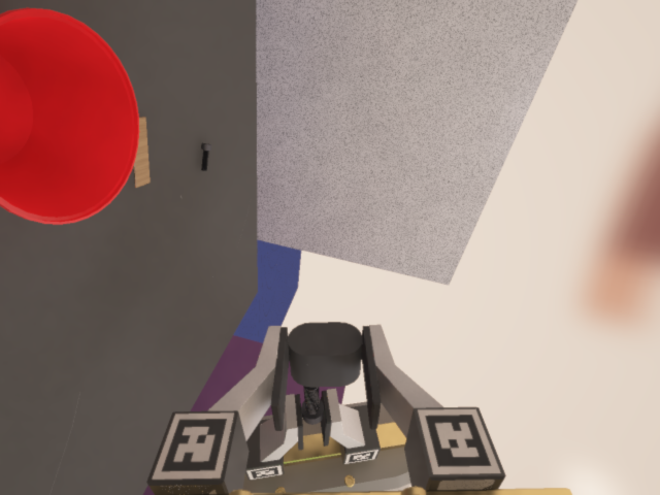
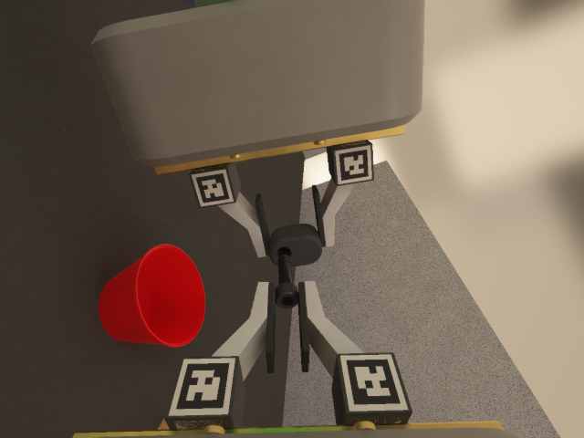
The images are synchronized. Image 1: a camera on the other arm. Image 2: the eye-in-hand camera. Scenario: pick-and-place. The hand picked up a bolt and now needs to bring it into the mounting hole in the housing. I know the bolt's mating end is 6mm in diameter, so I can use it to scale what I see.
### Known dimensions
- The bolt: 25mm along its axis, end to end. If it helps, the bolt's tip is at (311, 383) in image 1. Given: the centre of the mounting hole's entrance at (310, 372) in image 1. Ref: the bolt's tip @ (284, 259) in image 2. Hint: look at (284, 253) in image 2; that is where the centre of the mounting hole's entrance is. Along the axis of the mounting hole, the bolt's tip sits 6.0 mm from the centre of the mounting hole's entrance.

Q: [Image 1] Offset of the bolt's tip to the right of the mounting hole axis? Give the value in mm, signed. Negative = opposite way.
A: 0.0
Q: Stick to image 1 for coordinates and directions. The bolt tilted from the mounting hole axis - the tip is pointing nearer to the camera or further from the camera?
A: nearer
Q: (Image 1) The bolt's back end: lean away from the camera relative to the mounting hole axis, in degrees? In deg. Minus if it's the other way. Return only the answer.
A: 10.6
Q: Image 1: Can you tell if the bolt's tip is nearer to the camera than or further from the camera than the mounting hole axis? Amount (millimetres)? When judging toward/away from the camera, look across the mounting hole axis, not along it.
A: further, 0.1 mm
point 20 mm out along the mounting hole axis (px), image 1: (312, 407)
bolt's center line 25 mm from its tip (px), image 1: (312, 413)
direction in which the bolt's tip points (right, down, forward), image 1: [0.00, -0.76, -0.65]
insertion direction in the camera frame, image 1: [-0.01, -0.87, -0.50]
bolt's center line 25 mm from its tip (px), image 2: (287, 300)
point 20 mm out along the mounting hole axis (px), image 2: (284, 275)
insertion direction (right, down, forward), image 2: [-0.03, -0.35, 0.94]
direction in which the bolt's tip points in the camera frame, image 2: [-0.05, -0.52, 0.85]
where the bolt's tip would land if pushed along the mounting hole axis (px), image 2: (284, 253)
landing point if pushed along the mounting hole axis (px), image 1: (310, 372)
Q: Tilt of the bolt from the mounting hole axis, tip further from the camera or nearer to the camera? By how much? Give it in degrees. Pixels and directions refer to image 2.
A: nearer, 10.5 degrees
